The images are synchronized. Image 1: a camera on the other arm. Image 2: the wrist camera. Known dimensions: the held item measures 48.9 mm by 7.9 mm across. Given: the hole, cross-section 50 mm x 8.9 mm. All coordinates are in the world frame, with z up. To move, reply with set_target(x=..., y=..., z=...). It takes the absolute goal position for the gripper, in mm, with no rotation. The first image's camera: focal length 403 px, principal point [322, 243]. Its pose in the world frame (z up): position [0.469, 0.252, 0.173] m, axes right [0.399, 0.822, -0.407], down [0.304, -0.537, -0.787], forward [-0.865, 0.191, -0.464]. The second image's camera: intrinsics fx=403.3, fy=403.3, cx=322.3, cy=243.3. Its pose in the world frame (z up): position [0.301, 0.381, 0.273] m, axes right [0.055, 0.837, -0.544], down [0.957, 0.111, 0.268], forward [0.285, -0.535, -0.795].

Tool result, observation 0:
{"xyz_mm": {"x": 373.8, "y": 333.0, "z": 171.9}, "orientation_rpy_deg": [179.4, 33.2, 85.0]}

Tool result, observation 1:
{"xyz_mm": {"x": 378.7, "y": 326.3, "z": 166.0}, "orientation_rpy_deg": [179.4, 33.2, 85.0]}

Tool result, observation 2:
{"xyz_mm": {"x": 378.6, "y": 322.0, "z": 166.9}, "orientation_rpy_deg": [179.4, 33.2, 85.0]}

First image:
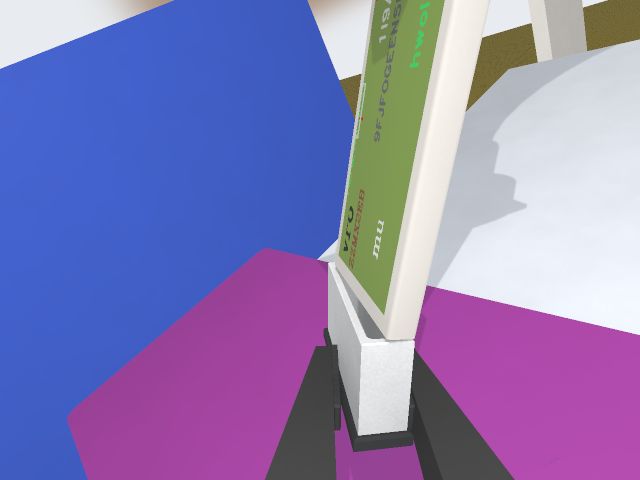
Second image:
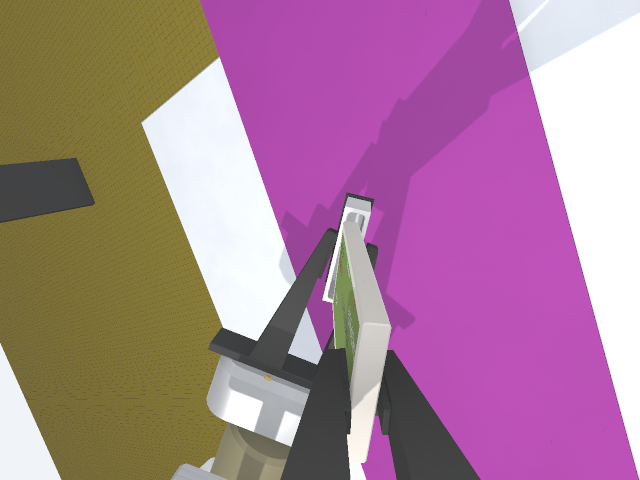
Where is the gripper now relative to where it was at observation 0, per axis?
{"x": 4.8, "y": -11.0, "z": -5.0}
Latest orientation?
[179.4, 33.2, 85.0]
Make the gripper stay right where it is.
set_target(x=378.6, y=322.0, z=166.9)
